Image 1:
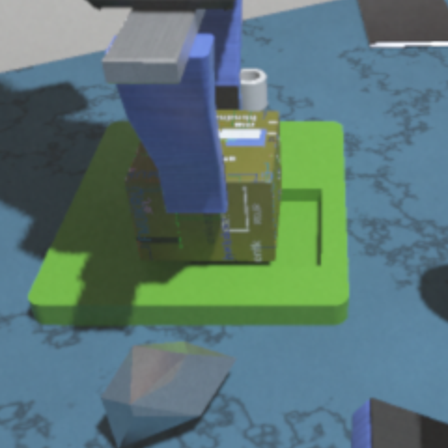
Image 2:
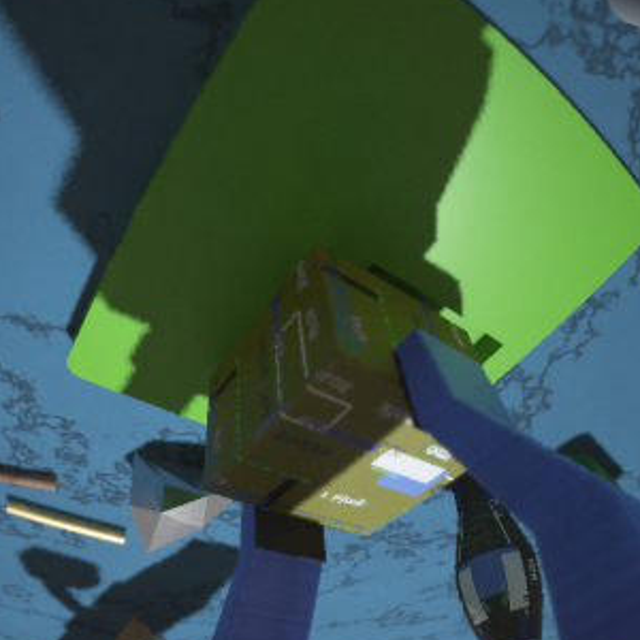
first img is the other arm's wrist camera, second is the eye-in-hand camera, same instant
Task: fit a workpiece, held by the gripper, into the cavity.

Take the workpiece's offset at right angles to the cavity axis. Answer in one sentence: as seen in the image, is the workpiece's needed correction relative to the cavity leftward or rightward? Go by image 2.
Its needed correction is rightward.
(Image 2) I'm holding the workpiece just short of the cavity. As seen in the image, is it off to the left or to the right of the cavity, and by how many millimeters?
To the left, 11 mm
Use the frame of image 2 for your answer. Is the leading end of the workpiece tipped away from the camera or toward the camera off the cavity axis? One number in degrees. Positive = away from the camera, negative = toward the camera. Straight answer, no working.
0
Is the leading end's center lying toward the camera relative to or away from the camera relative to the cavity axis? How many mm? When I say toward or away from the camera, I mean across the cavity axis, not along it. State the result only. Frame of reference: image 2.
Toward, 11 mm
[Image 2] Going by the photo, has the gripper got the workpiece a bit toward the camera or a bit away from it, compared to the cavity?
A bit toward the camera, 11 mm.
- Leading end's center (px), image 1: [216, 221]
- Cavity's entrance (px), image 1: [258, 224]
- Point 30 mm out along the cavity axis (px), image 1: [253, 156]
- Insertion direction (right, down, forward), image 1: [-0.01, 0.78, 0.63]
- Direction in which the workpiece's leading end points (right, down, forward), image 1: [-0.01, 0.78, 0.63]
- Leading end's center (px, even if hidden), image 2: [338, 353]
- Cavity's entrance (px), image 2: [384, 368]
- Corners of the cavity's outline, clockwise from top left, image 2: [372, 262], [504, 344], [390, 442], [259, 391]
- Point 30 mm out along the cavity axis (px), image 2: [408, 462]
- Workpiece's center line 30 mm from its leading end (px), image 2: [355, 453]
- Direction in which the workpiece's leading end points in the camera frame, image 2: [0.00, -0.69, 0.72]
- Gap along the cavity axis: 2 mm
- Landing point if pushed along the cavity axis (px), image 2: [337, 348]
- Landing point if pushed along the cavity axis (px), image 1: [216, 225]
